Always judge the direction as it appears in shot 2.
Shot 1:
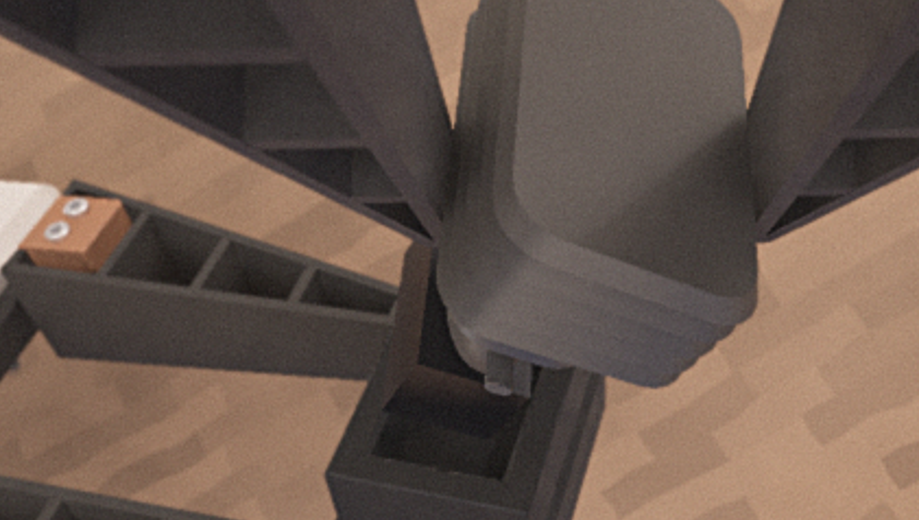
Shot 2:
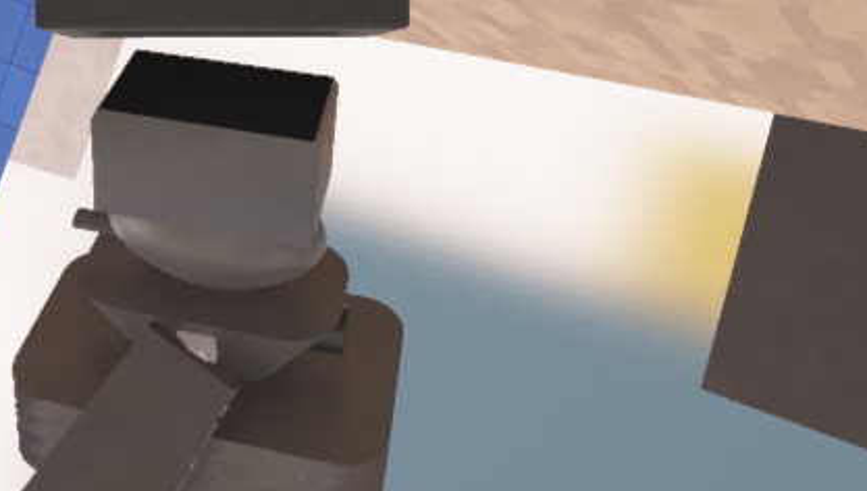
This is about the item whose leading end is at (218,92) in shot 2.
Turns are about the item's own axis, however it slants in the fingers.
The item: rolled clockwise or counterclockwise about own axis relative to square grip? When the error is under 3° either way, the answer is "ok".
ok
